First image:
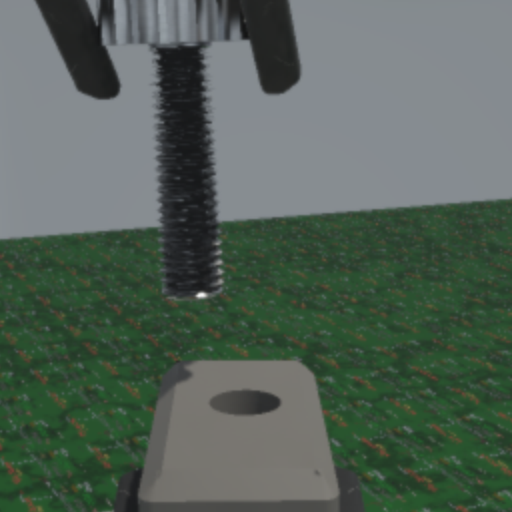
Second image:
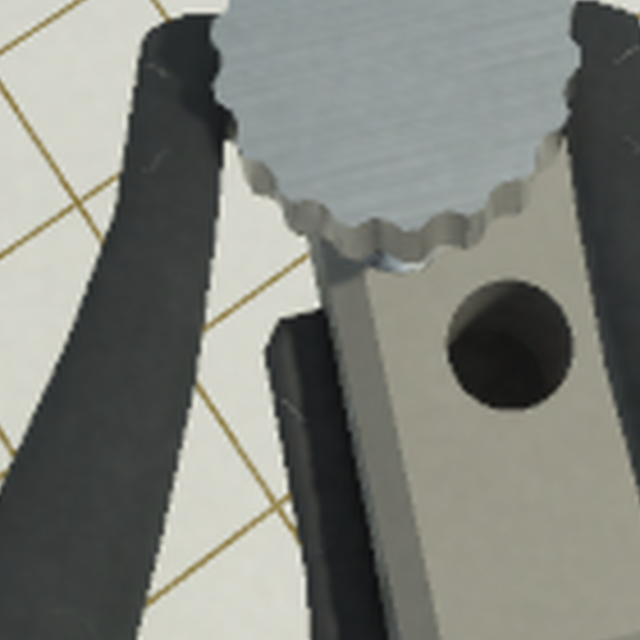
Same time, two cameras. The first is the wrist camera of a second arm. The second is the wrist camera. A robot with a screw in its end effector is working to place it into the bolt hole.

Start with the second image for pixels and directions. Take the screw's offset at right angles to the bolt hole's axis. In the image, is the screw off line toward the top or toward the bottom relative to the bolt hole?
Toward the top

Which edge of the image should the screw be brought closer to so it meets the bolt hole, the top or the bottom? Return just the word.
bottom

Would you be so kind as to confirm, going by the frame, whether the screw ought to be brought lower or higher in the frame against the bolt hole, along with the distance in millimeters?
Lower, 6 mm

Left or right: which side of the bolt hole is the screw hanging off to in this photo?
left

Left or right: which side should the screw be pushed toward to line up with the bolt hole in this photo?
right

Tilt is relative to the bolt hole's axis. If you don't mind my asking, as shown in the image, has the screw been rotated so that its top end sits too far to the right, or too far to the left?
Its top end sits 3° too far to the left.

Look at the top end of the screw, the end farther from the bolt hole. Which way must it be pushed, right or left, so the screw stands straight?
Right
